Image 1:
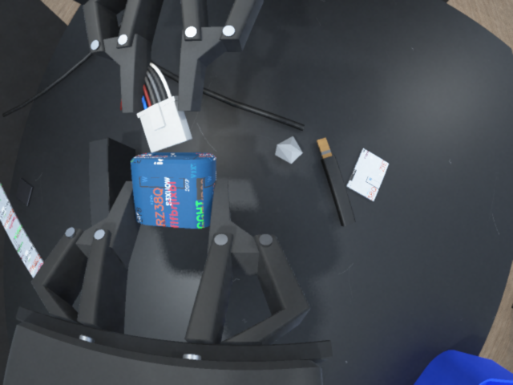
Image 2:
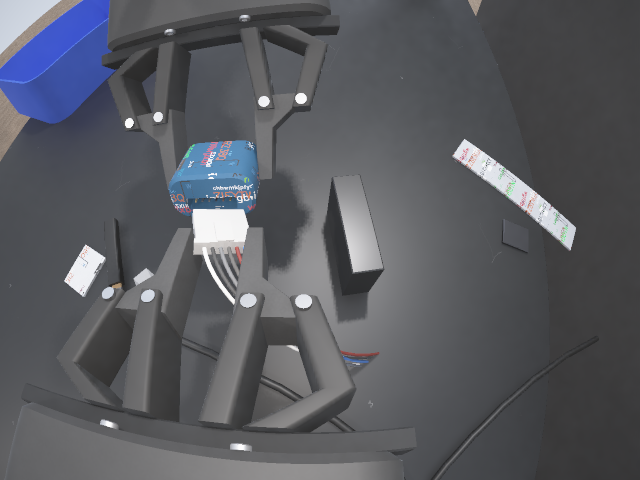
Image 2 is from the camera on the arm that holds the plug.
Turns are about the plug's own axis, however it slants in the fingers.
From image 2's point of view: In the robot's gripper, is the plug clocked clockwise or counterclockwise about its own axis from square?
Clockwise
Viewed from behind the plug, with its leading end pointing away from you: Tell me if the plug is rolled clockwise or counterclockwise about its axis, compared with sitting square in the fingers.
Clockwise
